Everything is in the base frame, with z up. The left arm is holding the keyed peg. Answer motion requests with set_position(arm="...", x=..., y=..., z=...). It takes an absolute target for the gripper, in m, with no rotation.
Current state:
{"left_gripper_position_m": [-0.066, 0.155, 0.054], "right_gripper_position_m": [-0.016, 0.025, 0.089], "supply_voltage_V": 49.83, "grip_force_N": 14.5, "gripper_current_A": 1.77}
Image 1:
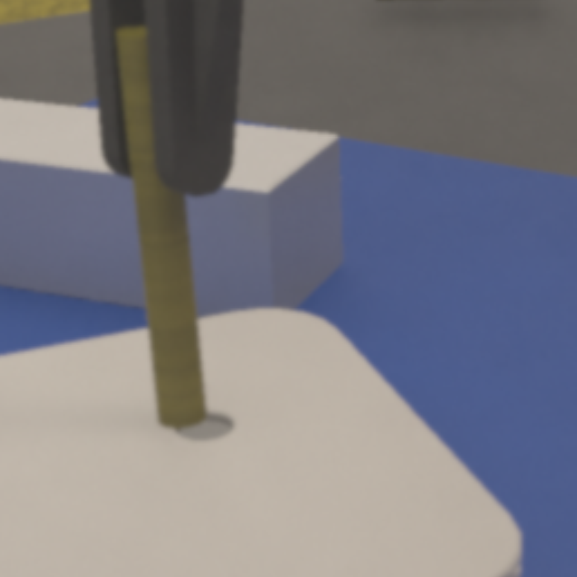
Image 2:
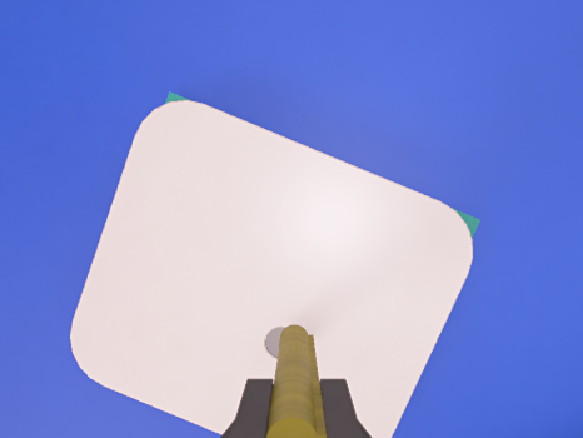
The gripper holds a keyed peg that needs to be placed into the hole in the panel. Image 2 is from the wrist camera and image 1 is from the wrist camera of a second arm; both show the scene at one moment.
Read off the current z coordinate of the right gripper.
0.089 m
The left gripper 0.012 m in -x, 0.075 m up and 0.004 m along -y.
set_position(arm="left", x=-0.078, y=0.151, z=0.129)
